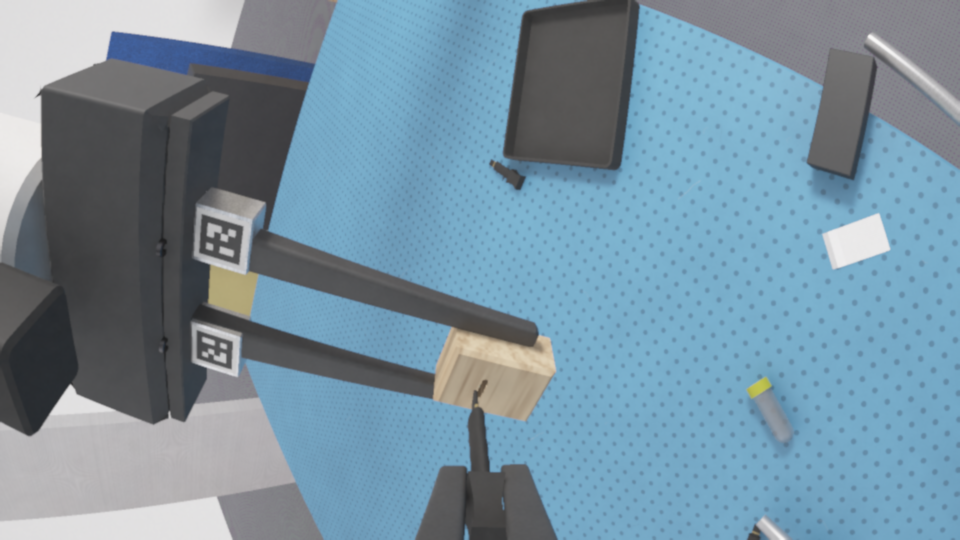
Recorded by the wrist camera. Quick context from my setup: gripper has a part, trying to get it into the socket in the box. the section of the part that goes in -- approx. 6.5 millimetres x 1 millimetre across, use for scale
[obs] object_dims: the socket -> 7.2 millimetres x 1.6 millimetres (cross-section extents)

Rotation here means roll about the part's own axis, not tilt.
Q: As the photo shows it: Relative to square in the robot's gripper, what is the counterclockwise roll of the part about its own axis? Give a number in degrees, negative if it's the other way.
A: -8
